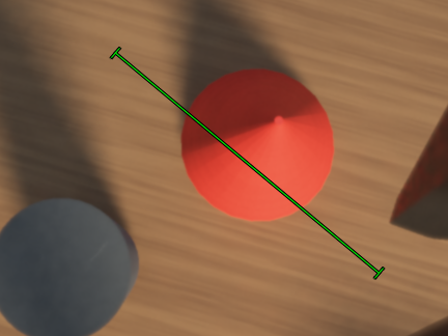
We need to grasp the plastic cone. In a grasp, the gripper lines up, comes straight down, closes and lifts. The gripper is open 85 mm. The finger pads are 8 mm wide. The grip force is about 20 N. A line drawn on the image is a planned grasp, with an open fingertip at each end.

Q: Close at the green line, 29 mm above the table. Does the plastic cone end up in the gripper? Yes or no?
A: No
